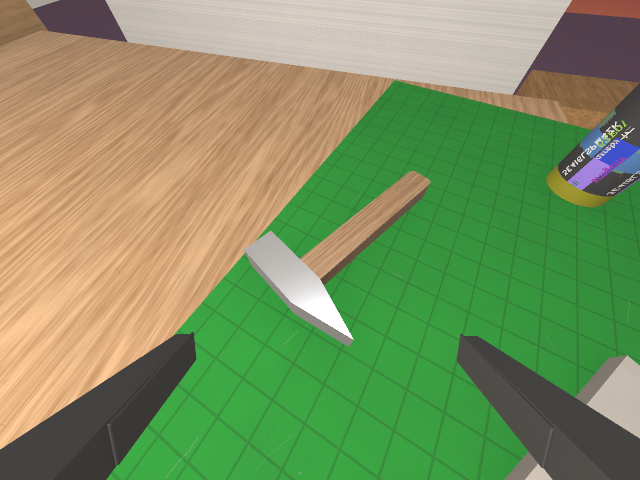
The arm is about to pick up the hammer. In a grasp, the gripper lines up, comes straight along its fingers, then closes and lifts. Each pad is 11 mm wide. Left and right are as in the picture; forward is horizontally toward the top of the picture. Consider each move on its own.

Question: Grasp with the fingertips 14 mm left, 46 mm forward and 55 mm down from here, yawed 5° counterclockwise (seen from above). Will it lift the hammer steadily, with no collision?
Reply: No

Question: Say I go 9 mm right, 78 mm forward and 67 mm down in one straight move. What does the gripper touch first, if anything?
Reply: The hammer

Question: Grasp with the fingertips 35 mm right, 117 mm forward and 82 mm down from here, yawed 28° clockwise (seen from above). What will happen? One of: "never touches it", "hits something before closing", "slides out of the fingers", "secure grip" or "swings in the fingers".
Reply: hits something before closing

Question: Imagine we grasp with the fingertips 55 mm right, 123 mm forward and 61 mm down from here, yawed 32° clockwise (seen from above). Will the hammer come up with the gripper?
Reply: No

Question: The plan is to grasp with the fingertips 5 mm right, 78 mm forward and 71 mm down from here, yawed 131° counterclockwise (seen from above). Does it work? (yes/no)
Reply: yes

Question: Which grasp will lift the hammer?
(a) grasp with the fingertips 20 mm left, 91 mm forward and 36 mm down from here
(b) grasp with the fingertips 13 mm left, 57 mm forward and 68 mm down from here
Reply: (b)

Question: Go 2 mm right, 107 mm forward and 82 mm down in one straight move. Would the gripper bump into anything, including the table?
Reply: Yes

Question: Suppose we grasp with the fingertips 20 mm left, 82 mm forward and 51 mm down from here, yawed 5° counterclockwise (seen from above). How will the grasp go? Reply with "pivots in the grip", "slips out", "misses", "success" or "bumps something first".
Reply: misses

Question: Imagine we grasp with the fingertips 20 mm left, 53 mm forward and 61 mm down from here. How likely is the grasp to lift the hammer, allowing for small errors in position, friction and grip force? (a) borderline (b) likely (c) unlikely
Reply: a
